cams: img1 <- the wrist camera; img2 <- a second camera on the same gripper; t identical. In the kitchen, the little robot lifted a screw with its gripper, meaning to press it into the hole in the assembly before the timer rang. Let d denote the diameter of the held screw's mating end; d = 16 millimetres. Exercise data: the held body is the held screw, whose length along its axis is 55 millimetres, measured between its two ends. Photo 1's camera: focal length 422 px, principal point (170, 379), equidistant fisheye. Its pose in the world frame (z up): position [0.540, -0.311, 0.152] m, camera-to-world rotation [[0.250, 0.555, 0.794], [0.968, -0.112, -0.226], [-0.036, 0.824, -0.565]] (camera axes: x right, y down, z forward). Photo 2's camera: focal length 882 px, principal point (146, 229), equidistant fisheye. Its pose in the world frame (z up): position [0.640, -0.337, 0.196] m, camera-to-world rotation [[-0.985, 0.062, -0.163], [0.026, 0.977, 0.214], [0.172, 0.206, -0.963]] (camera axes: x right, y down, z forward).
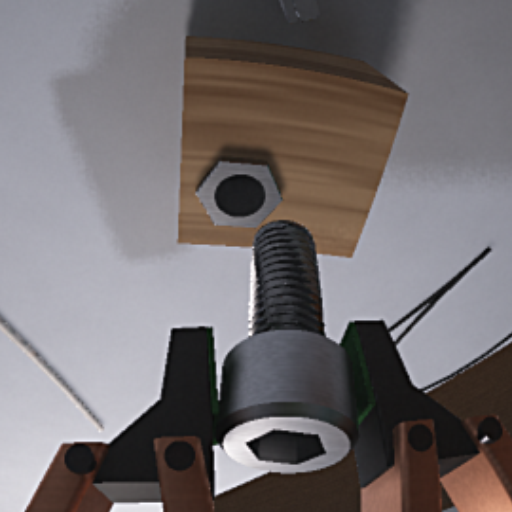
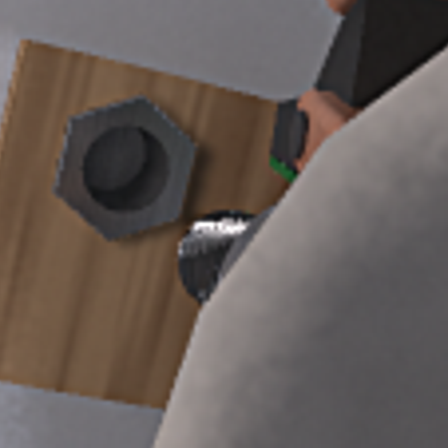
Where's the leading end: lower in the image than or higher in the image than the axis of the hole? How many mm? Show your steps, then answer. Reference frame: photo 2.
Leading end at (224, 259), hole at (126, 169)
Gap along the axis ≈ 40.7 mm
Pushed straight in, it lands at (172, 211)
Its miss has a component of 43.0 px toward the bottom of the picture
Scale that way ≈ 4.99 px/mm
Offset = 43.0 / 4.99 = 8.6 mm
=> 8.6 mm lower
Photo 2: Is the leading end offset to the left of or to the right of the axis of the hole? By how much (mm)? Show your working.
Leading end at (224, 259), hole at (126, 169)
Gap along the axis ≈ 40.7 mm
Pushed straight in, it lands at (172, 211)
Its miss has a component of 46.3 px right
Scale that way ≈ 4.99 px/mm
Offset = 46.3 / 4.99 = 9.3 mm
=> 9.3 mm right
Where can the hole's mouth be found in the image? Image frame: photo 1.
(240, 196)
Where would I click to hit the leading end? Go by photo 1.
(283, 244)
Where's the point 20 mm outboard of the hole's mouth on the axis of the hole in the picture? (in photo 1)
(245, 230)
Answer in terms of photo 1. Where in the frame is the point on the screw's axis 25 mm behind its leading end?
(286, 316)
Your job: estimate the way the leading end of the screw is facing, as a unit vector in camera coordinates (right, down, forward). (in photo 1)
[0.16, -0.82, 0.55]
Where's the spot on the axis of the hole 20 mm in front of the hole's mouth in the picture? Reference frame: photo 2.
(143, 185)
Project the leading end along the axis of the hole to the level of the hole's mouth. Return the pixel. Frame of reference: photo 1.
(262, 169)
